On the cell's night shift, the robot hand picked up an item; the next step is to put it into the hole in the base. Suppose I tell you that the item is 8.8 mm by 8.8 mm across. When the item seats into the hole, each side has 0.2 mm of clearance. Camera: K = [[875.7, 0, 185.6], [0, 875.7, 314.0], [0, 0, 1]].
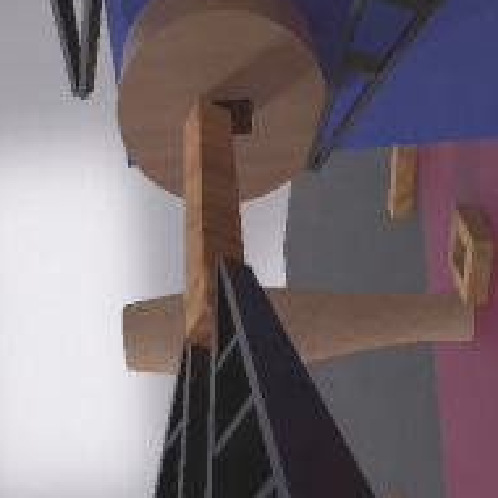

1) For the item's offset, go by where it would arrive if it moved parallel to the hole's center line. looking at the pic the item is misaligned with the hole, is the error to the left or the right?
to the left

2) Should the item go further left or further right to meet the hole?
right

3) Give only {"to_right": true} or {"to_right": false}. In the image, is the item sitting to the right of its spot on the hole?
{"to_right": false}

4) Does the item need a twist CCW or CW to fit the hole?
It needs a 29° twist CCW.
